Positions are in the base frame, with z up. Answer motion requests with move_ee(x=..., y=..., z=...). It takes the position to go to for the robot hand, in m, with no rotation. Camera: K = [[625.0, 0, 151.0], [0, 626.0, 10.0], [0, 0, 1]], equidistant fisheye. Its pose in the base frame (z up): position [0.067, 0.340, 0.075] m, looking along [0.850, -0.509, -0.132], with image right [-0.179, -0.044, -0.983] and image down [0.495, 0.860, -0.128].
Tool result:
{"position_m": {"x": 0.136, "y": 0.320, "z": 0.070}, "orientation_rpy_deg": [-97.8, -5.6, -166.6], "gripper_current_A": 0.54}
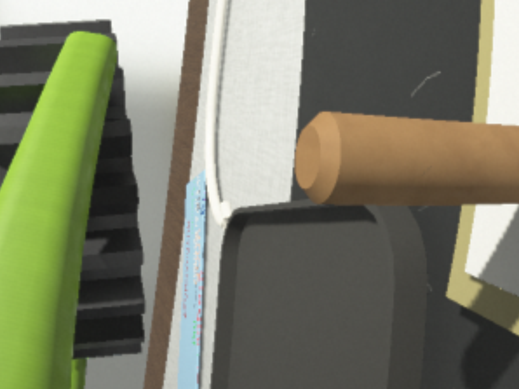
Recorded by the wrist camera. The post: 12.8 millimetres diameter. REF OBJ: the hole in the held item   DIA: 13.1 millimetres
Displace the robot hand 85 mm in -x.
move_ee(x=0.051, y=0.320, z=0.070)
